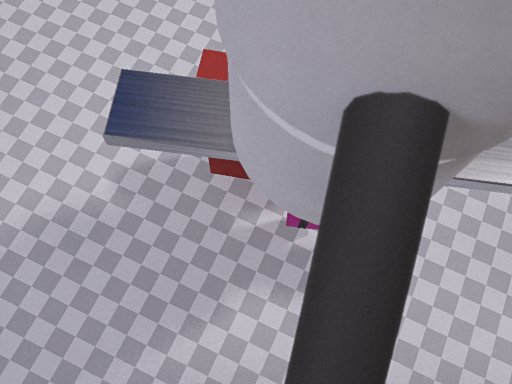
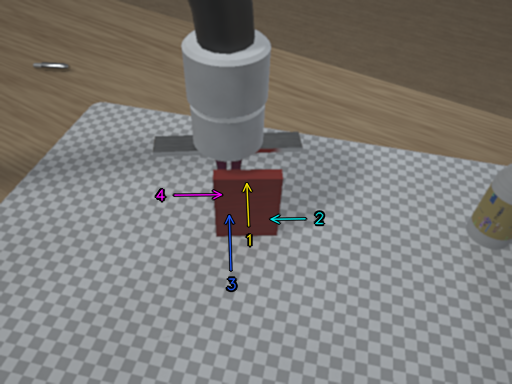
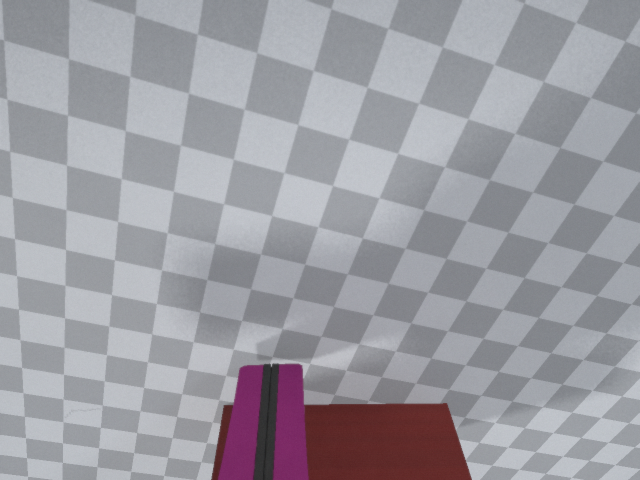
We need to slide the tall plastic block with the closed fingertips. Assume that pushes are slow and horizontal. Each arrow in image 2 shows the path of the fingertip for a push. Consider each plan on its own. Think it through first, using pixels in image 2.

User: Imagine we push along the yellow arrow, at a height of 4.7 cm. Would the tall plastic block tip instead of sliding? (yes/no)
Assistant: Center of mass: (247, 204)
Path: (248, 226) to (246, 183)
The push is 4.7 cm up, and the edge of the base is 0.6 cm past the center of mass.
Tipping takes table friction over about 0.1, and most tables have more.
Answer: yes

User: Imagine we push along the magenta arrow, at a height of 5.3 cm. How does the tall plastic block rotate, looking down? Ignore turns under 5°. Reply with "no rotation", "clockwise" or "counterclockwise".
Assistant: Center of mass: (247, 204)
Path: (174, 195) to (221, 194)
The line of the push goes through the center of mass.
That leaves almost no lever to turn it.
Answer: no rotation
